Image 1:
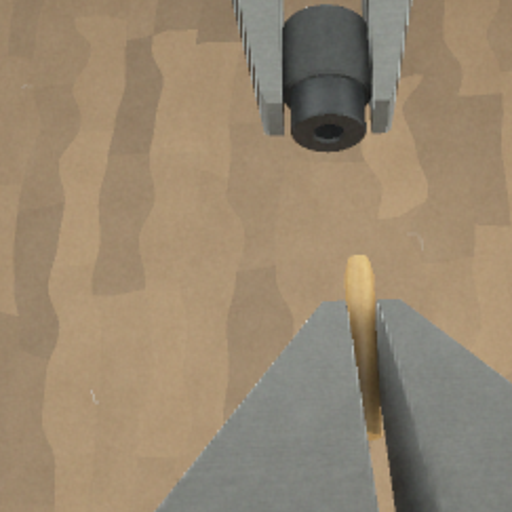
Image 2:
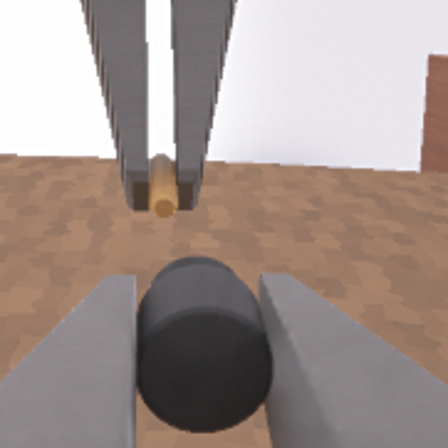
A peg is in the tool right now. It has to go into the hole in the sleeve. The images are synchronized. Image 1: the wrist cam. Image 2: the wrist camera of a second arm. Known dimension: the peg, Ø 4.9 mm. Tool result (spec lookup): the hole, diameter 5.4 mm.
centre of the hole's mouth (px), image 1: (328, 133)
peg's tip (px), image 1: (358, 259)
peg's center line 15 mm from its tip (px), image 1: (362, 342)
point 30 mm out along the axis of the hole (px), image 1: (334, 279)
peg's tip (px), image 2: (164, 208)
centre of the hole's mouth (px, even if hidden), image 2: (195, 301)
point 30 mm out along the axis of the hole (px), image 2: (187, 240)
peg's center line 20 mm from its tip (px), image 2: (162, 179)
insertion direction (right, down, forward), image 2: [0.00, 0.35, -0.93]
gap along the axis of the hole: 28.9 mm
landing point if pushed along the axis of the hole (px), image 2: (167, 263)
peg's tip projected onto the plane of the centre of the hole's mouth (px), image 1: (350, 115)
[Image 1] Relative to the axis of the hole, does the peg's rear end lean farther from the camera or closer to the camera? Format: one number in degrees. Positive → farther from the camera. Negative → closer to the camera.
0
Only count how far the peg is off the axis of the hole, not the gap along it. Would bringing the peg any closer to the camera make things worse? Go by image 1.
Yes
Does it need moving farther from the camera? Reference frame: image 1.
Yes.
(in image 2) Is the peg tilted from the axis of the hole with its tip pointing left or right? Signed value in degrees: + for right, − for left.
0
